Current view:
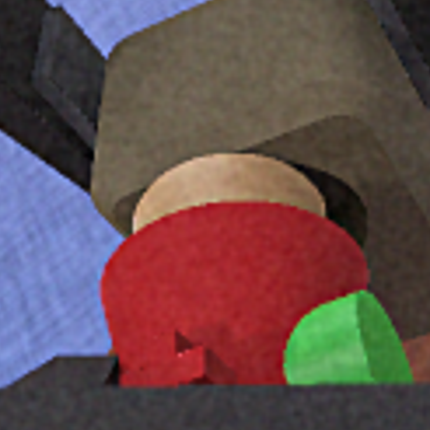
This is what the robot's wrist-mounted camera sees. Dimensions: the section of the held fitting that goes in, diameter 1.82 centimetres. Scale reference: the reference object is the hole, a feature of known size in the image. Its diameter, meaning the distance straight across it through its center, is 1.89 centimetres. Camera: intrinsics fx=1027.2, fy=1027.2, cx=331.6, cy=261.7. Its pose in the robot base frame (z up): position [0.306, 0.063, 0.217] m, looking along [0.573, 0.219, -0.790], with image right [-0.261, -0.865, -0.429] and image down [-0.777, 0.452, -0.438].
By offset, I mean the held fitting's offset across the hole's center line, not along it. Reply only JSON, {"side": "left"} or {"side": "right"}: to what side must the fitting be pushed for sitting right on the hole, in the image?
{"side": "right"}
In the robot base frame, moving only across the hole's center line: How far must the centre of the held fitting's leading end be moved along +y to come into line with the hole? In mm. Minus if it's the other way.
-2.1
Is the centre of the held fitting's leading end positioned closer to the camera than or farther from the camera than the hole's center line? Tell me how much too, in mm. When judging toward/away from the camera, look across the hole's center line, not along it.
Closer, 2.6 mm
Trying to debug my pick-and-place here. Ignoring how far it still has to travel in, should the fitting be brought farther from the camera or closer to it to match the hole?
Farther
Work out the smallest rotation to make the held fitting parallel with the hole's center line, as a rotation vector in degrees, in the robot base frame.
[0, 2, -3]
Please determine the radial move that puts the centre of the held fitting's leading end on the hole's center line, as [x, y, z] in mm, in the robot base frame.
[-0.9, -2.1, -4.2]
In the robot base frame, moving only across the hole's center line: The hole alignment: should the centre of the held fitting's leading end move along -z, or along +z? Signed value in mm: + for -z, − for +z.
4.2
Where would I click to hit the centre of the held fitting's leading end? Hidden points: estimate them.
(230, 218)
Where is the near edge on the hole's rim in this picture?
(273, 161)
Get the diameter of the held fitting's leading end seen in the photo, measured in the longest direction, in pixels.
182 px
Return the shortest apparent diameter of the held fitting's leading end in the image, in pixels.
121 px
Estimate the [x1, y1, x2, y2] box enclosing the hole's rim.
[175, 162, 368, 288]
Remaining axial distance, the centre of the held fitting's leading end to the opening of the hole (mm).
0.7 mm
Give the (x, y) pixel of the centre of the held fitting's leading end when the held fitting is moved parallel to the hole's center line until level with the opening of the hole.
(230, 212)
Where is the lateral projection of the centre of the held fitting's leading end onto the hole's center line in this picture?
(272, 235)
